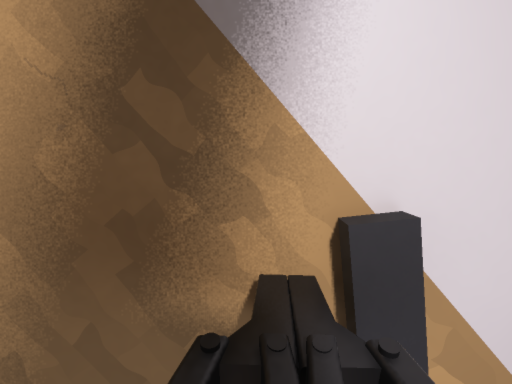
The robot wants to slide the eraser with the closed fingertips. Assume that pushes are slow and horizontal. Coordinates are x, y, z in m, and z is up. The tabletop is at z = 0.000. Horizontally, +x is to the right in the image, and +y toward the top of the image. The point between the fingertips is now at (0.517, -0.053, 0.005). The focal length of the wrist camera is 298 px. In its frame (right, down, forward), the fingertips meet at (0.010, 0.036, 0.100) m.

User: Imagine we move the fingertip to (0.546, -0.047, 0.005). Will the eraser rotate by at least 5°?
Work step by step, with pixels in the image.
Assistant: The push goes from (285, 299) to (373, 281).
In the image, it goes mostly right.
The center of mass is at (382, 298).
The push's line passes above the center of mass.
Pushing right, above the center of mass, turns it clockwise.
Answer: Yes.

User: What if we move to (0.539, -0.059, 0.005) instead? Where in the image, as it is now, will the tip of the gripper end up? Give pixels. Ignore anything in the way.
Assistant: (350, 316)

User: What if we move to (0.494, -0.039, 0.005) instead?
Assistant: (217, 259)

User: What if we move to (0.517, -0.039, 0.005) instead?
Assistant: (286, 259)
